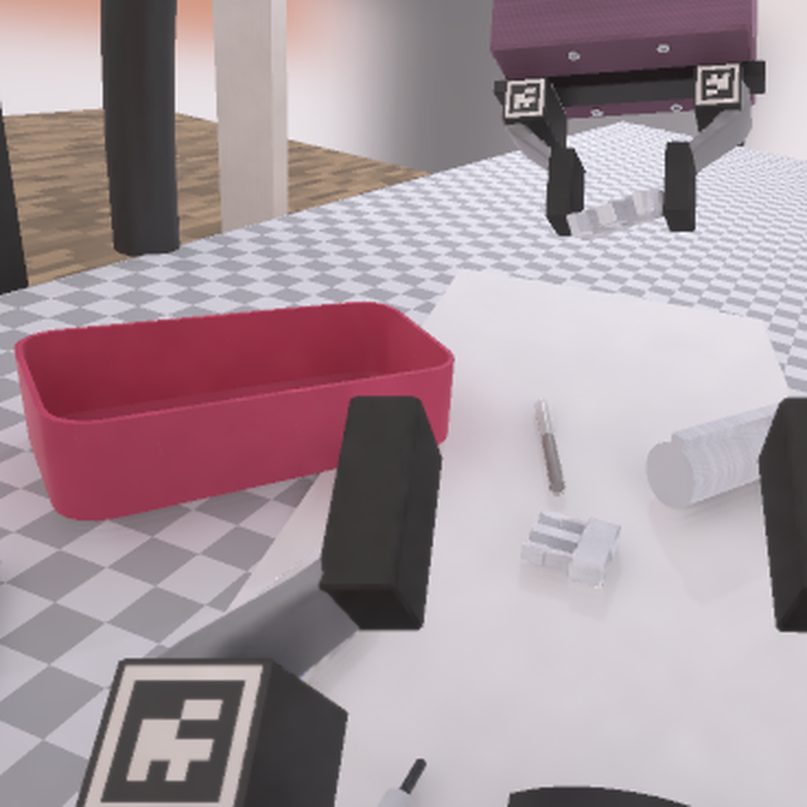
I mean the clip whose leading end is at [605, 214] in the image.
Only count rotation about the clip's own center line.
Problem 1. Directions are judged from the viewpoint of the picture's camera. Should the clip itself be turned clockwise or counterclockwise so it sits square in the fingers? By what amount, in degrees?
Clockwise, 15°
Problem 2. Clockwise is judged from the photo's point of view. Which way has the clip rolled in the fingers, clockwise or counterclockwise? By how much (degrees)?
Counterclockwise, 15°
